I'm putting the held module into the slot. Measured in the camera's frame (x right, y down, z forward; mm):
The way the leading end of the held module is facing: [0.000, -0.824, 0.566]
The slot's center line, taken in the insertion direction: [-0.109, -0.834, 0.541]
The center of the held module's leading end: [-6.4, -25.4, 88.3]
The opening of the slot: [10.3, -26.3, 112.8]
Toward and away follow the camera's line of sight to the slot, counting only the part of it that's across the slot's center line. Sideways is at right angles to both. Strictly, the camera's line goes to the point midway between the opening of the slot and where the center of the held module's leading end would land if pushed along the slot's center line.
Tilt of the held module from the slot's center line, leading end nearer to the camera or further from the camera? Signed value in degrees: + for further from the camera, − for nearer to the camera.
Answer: 2
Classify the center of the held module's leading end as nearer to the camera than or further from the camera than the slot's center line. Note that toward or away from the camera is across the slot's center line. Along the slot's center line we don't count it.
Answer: Nearer
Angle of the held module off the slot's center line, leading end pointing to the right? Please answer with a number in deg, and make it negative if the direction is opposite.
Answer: 6
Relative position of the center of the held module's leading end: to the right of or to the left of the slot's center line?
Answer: Left
